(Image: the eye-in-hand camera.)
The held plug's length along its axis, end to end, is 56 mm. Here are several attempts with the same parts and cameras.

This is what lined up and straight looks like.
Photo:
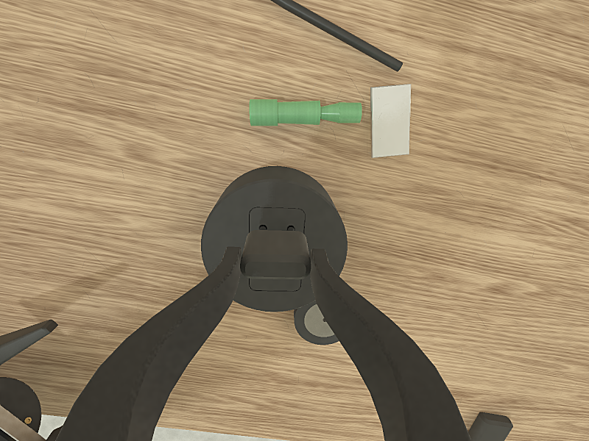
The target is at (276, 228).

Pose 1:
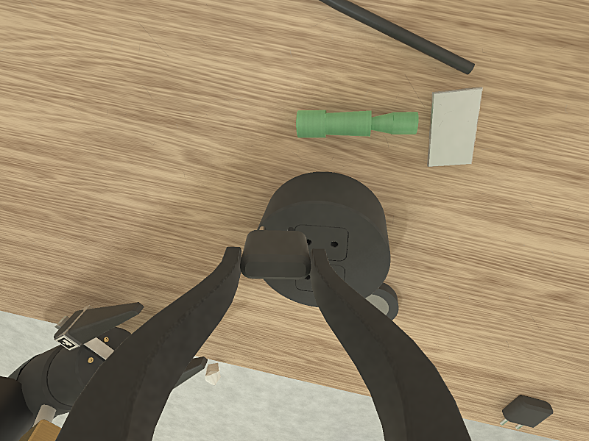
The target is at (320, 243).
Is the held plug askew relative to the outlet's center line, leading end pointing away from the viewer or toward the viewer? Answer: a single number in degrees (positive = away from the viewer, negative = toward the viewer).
15.7
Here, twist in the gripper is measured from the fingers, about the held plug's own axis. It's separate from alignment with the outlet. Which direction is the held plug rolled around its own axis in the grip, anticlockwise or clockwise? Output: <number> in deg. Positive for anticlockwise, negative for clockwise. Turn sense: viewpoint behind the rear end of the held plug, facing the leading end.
0.0
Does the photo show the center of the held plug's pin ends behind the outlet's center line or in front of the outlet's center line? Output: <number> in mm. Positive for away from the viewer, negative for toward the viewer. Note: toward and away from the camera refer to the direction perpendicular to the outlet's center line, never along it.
-9
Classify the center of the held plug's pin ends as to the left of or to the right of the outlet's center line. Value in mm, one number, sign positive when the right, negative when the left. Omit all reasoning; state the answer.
-32
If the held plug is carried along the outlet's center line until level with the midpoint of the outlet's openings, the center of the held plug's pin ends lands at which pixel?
(279, 222)

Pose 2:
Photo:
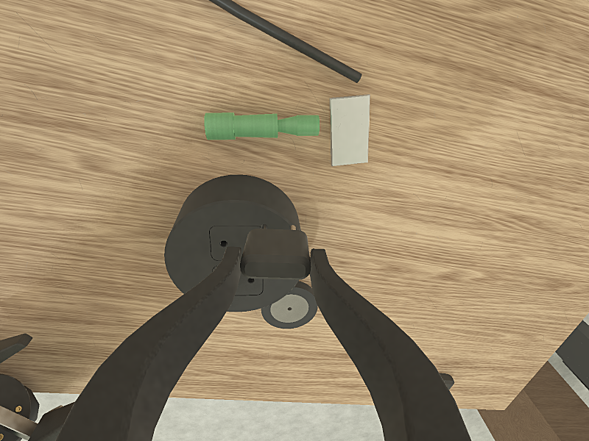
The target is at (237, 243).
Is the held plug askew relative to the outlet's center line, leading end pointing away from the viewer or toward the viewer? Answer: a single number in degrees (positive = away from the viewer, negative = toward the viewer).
7.7
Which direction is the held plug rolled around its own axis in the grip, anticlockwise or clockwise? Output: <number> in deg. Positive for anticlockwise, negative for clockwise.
-0.1
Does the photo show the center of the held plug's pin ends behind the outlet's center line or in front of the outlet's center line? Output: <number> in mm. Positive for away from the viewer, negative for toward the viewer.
-19
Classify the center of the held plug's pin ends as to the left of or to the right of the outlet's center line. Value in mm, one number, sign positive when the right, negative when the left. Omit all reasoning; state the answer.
28
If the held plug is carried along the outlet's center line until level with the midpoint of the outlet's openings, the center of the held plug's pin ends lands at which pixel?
(278, 221)

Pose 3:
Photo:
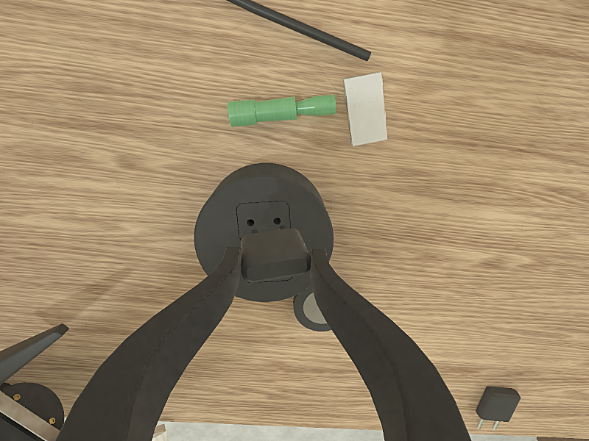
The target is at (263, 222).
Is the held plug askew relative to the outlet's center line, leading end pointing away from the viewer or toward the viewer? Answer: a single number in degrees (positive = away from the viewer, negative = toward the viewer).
1.3
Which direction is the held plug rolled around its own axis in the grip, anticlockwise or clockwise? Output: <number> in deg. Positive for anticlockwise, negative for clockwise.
8.0
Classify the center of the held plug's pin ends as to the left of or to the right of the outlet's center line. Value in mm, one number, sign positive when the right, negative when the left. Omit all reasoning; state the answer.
4
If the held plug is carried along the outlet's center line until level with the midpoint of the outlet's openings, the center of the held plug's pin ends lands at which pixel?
(269, 222)

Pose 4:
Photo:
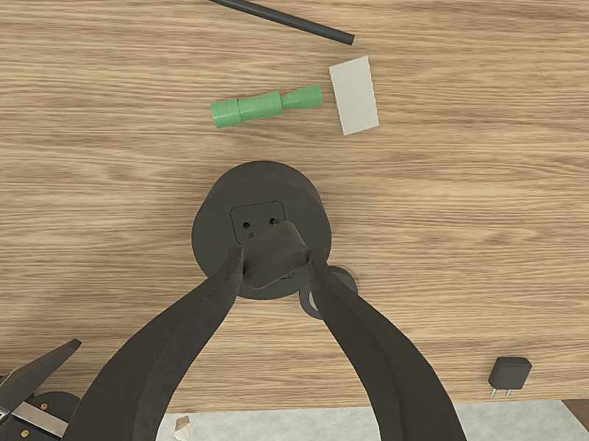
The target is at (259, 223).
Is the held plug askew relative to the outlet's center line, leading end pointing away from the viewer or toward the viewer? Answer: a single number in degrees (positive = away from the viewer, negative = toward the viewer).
3.7
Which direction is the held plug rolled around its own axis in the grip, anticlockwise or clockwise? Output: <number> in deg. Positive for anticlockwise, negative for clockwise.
28.0
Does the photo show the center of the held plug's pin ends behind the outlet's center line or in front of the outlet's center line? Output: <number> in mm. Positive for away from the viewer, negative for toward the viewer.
-3
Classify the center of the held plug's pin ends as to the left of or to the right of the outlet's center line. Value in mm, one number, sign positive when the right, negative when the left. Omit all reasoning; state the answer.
3
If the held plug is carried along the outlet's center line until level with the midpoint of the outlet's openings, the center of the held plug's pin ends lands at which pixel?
(264, 220)

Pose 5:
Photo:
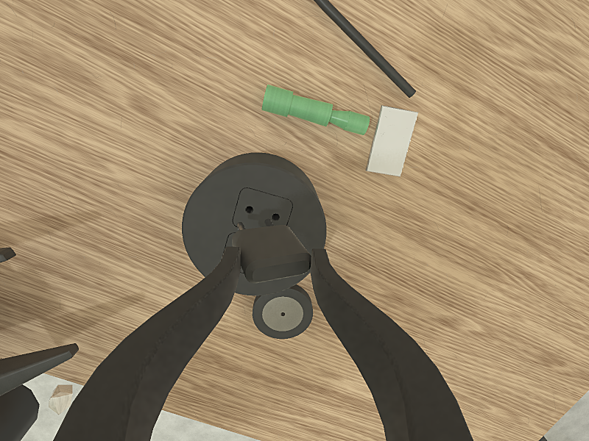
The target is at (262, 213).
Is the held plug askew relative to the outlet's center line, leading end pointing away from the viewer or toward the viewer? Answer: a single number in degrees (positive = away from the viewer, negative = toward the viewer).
-3.5
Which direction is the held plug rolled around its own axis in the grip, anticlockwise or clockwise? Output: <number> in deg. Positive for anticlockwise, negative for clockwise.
-1.2
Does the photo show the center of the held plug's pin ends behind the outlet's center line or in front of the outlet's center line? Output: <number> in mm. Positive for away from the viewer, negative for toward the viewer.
3
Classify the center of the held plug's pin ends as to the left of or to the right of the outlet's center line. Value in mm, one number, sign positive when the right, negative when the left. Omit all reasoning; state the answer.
-5
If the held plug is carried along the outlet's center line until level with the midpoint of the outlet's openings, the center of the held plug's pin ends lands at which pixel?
(255, 216)

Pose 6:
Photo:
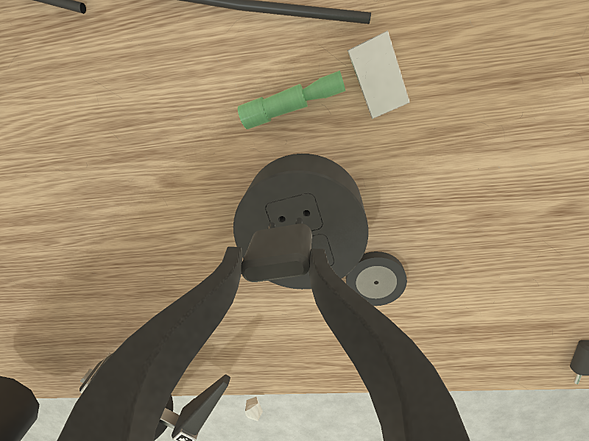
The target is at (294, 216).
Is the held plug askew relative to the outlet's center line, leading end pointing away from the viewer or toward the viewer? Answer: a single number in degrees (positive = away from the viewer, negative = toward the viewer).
0.0
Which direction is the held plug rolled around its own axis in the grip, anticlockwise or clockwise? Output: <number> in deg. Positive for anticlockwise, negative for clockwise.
15.8
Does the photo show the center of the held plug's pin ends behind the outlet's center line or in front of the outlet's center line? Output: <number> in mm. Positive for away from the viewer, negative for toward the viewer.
-4
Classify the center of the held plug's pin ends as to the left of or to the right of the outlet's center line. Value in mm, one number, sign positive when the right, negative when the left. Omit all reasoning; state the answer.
-5
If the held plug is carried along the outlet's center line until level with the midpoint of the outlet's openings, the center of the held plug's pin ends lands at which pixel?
(288, 210)

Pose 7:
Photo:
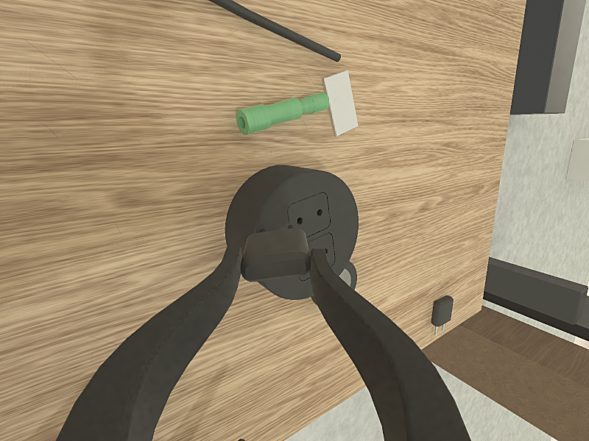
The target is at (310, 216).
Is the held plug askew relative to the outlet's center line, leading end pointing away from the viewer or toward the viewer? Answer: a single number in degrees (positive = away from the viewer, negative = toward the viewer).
27.8
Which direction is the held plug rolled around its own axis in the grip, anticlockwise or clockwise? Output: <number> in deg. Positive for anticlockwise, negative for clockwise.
9.5
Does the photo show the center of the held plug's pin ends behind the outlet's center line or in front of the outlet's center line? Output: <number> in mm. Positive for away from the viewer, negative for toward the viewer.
-29
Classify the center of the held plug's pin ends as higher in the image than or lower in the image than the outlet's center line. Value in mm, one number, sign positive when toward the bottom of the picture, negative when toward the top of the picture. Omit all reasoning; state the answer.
17
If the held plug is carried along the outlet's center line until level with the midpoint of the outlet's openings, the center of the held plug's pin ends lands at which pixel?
(272, 227)
